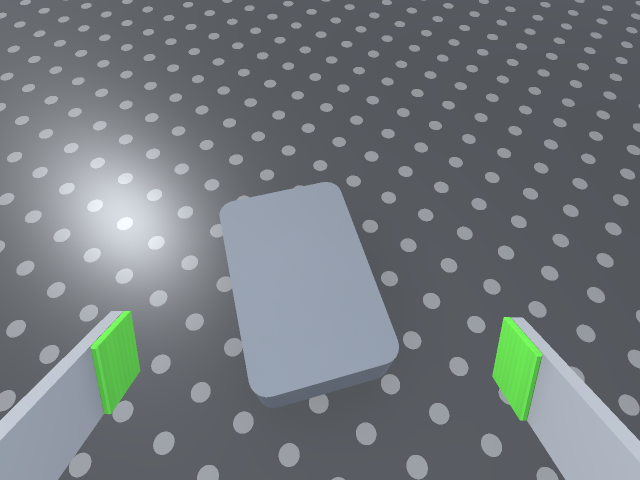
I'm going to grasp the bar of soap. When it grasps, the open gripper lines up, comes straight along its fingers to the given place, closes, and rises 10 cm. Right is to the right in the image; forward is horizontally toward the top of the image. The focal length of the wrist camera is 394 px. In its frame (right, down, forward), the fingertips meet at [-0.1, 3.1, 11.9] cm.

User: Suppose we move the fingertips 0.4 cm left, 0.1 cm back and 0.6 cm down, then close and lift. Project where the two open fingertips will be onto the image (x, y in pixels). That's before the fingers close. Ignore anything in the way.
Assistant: [129, 350] and [477, 355]

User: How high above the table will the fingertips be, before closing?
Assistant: 3.6 cm

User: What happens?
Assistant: The fingers miss it, and close on air.
